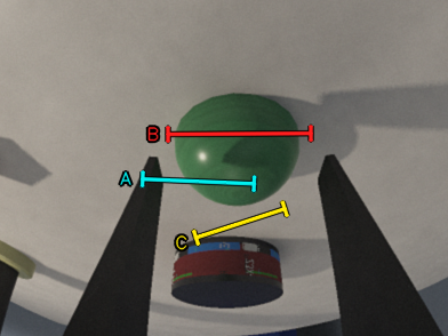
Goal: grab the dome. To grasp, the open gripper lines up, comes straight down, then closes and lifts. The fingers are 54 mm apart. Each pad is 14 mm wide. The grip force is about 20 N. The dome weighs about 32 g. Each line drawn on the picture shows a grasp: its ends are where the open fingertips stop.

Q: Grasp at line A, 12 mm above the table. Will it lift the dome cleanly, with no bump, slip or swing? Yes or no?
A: No
